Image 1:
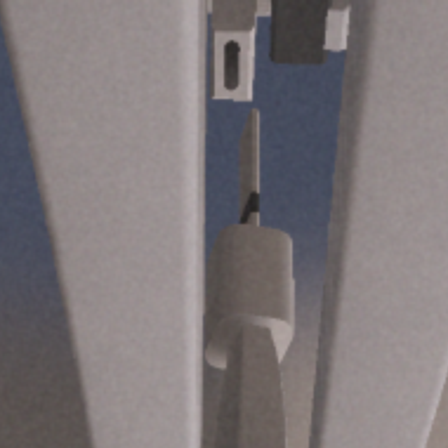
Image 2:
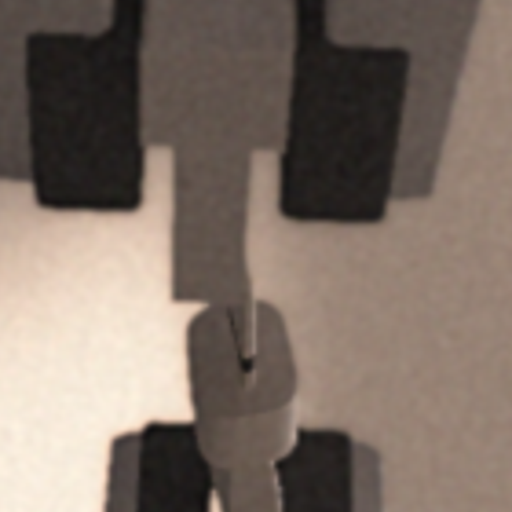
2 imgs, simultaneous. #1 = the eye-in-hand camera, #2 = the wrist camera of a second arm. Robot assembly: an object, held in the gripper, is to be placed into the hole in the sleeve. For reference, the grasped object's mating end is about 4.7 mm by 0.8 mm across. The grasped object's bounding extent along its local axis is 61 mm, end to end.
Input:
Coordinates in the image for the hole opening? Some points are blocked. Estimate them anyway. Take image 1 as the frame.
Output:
(231, 65)
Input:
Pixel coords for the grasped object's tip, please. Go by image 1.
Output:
(248, 125)
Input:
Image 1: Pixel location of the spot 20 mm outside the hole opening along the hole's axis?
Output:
(222, 207)
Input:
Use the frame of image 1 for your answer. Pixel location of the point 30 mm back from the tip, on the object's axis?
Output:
(248, 394)
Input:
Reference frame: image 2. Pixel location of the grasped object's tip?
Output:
(240, 257)
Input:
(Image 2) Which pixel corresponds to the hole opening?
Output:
(208, 249)
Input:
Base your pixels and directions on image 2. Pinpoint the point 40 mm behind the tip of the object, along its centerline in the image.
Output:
(242, 484)
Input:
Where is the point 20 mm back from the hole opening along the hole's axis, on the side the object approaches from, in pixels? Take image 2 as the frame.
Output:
(200, 426)
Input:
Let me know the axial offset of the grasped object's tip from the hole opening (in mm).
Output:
4.9 mm
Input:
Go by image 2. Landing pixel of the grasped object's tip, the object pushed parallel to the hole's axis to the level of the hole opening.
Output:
(243, 209)
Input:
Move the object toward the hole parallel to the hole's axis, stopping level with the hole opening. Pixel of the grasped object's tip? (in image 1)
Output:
(250, 93)
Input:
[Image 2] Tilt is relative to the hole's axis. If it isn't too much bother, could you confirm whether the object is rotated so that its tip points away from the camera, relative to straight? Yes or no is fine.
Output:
No
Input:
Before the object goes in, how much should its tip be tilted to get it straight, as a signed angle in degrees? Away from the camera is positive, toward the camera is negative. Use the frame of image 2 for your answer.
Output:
+9°
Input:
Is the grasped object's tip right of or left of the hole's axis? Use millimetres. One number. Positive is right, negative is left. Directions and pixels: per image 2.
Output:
1.9
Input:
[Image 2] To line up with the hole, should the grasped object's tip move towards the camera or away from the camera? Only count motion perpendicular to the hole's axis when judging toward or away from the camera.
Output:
towards
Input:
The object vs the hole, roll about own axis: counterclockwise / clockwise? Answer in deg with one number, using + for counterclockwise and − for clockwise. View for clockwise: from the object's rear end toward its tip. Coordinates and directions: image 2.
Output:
-13
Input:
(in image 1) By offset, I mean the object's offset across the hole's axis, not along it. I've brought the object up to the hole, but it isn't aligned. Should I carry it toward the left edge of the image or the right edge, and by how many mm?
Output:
The left edge, 2.0 mm
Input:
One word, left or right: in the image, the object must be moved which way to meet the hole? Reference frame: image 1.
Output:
left
